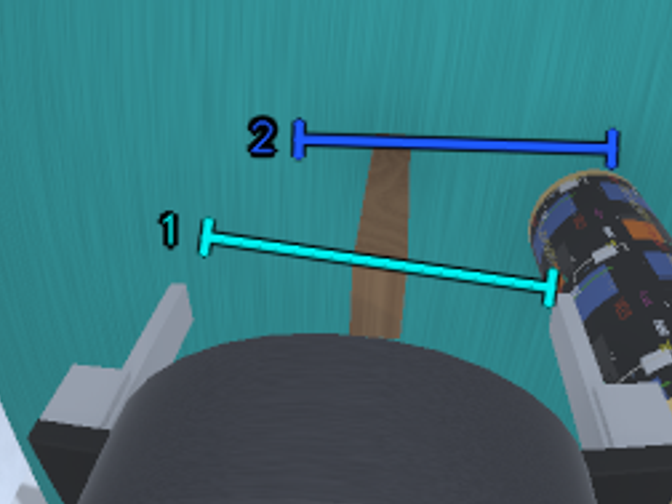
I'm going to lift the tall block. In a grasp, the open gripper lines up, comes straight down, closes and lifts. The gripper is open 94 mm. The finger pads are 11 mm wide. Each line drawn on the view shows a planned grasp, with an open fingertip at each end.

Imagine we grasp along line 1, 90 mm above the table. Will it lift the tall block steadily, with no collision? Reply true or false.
true
